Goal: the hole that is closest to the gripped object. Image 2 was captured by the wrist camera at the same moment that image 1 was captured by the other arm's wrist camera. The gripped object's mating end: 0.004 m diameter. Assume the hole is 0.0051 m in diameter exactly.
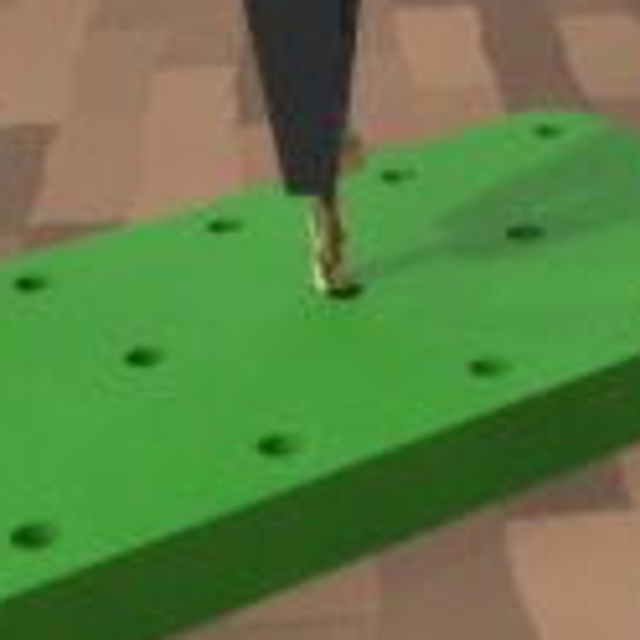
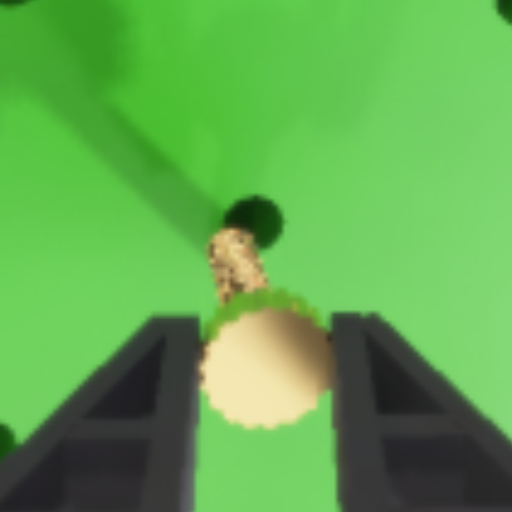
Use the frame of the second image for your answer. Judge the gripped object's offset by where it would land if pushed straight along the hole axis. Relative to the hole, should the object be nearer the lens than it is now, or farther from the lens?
Nearer
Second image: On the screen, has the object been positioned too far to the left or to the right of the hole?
It has been positioned too far to the left.
